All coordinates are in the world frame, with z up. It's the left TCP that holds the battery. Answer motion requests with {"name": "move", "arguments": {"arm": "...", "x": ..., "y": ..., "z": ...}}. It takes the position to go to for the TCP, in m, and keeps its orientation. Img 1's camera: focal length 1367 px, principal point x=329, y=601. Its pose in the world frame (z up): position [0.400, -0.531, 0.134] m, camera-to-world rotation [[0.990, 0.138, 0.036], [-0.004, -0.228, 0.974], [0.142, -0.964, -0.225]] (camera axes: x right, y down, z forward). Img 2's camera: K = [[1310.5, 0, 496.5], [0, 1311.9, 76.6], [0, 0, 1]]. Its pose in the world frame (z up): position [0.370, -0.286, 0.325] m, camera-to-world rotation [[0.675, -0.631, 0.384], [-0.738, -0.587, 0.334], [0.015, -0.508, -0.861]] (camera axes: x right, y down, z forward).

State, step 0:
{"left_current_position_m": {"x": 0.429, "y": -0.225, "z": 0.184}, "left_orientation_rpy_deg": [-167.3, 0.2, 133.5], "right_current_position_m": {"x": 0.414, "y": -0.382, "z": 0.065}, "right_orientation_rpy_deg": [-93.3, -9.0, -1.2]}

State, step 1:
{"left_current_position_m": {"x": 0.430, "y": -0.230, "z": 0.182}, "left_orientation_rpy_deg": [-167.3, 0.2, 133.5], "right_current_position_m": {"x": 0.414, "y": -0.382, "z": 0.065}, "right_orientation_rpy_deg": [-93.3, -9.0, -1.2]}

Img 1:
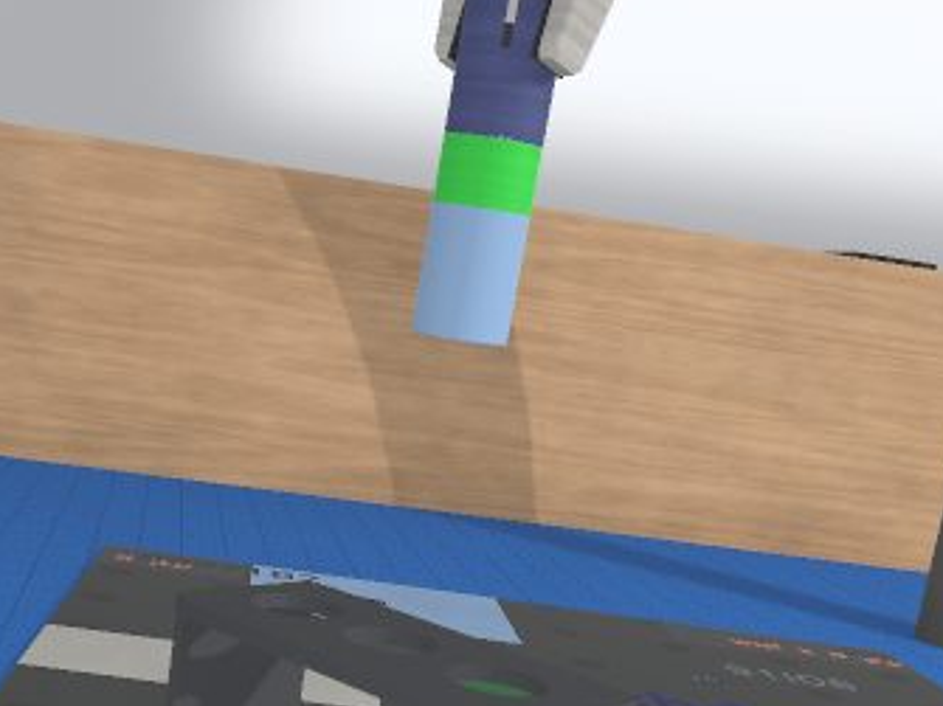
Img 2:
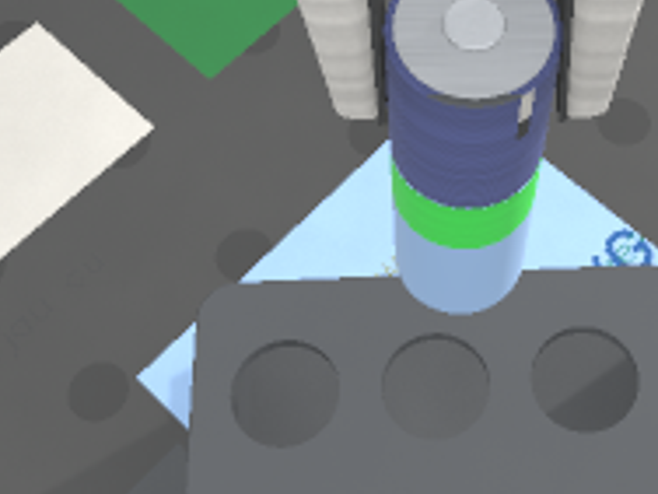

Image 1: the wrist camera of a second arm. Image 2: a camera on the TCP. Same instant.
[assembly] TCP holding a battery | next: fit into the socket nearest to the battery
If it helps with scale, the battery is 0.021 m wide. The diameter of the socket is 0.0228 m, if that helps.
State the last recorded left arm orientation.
[-167.3, 0.2, 133.5]
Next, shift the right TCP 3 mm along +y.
{"name": "move", "arguments": {"arm": "right", "x": 0.414, "y": -0.379, "z": 0.065}}
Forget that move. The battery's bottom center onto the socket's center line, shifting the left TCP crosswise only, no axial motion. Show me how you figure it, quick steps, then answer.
Now at {"x": 0.430, "y": -0.230, "z": 0.182}
Move by {"x": -0.004, "y": 0.004, "z": 0.000}
x: 0.430 - 0.004 = 0.426
y: -0.230 + 0.004 = -0.226
z: 0.182 + 0.000 = 0.182
So: {"name": "move", "arguments": {"arm": "left", "x": 0.426, "y": -0.226, "z": 0.182}}
